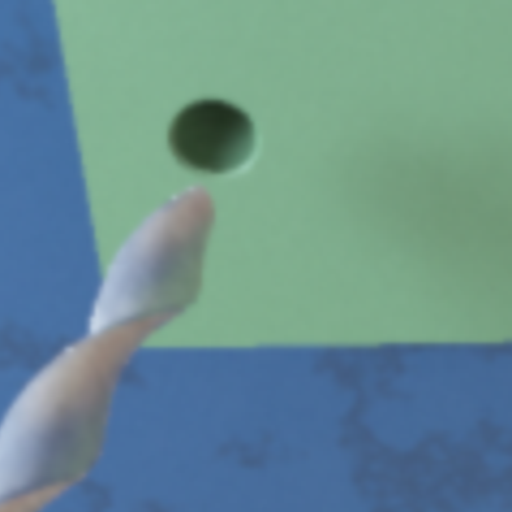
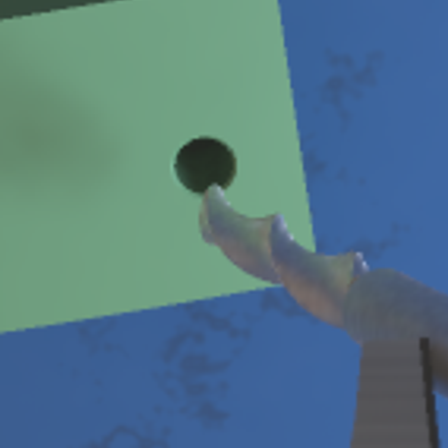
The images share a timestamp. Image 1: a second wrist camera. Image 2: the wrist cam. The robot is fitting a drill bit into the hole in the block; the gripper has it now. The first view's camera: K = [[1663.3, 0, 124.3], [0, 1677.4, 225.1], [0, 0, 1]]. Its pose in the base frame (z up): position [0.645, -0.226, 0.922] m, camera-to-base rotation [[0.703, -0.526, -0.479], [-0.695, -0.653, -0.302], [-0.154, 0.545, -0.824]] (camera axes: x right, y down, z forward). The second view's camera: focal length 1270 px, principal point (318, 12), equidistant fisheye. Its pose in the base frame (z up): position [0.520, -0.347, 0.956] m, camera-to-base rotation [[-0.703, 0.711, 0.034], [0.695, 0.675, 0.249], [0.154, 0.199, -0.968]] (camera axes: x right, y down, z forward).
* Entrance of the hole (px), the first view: (214, 139)
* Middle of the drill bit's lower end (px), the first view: (195, 217)
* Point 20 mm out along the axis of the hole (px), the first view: (195, 229)
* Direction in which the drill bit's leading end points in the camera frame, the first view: [0.42, -0.60, 0.68]
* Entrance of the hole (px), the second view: (204, 166)
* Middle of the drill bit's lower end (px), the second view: (212, 214)
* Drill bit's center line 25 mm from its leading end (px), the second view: (274, 249)
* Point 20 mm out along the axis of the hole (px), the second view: (212, 206)
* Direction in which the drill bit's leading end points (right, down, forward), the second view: [-0.42, -0.05, 0.90]
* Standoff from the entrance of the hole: 20 mm
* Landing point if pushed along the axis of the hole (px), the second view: (204, 174)
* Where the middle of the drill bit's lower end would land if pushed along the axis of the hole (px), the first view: (215, 129)

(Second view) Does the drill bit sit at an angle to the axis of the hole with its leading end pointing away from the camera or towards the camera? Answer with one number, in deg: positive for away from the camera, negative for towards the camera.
5

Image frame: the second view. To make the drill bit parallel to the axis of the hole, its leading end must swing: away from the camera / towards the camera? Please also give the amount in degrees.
5° towards

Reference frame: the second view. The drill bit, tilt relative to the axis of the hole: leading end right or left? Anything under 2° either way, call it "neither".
Left

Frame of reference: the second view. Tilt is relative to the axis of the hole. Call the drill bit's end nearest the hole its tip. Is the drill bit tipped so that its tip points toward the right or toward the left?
Its tip points toward the left.

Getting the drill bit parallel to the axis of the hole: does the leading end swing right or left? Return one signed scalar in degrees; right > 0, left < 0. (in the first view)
-15

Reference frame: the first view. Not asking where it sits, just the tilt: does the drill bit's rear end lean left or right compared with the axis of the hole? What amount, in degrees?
15° left

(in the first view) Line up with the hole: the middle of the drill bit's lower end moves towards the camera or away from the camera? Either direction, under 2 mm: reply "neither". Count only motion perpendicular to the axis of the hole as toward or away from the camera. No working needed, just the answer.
neither
